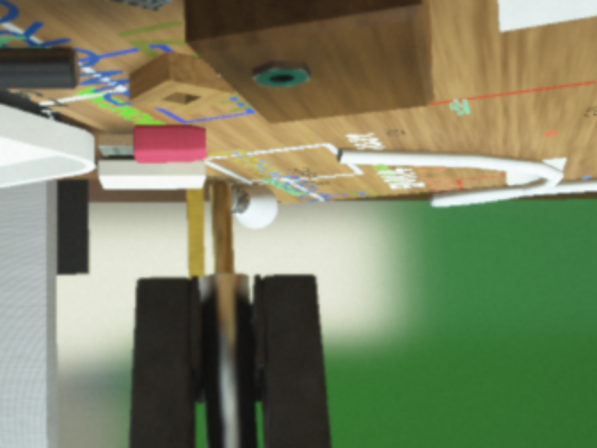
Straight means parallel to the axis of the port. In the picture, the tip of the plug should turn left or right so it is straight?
right

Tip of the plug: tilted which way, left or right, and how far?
2° to the left

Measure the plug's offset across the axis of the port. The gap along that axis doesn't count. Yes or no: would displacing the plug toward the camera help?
Yes

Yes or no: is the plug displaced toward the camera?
No

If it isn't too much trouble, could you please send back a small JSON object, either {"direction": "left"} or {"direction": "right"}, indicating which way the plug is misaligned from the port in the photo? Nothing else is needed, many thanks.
{"direction": "left"}

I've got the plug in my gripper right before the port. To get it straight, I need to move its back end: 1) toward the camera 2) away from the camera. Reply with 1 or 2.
2
